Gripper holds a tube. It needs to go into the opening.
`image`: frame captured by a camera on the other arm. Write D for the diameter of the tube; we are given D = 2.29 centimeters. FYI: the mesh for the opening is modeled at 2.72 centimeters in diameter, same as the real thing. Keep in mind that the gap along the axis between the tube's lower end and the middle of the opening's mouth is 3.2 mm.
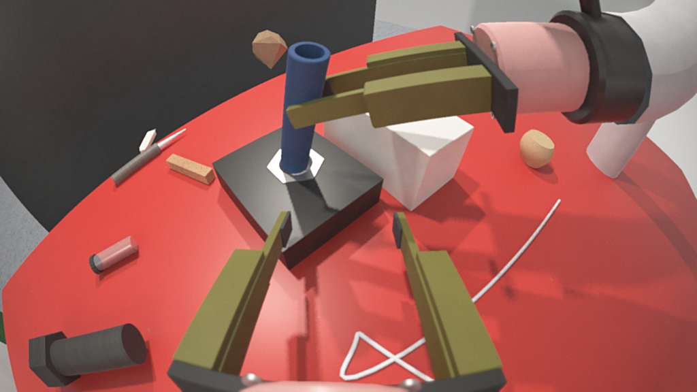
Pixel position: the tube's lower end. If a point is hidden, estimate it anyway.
(294, 161)

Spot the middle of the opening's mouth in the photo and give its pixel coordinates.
(295, 162)

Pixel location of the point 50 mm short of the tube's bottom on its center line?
(299, 118)

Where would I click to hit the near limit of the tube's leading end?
(295, 173)

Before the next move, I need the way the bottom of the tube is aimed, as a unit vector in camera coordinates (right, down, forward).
[-0.23, 0.48, 0.85]

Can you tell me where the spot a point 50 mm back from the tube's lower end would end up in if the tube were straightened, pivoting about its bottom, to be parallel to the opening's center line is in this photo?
(288, 108)

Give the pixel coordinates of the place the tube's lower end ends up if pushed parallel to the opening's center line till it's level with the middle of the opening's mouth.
(294, 164)

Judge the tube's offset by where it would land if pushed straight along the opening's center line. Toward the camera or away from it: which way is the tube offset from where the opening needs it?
Toward

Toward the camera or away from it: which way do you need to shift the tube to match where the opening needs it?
Away

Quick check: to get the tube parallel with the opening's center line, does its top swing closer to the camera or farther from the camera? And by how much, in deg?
farther, 14°

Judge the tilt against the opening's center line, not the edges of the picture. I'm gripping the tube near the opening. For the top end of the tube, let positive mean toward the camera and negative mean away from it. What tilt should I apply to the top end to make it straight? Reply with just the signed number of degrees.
-14

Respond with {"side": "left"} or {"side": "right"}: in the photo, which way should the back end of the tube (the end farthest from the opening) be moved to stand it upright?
{"side": "left"}

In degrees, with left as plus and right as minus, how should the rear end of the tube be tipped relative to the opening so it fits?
+8°

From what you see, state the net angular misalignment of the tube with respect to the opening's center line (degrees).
16°
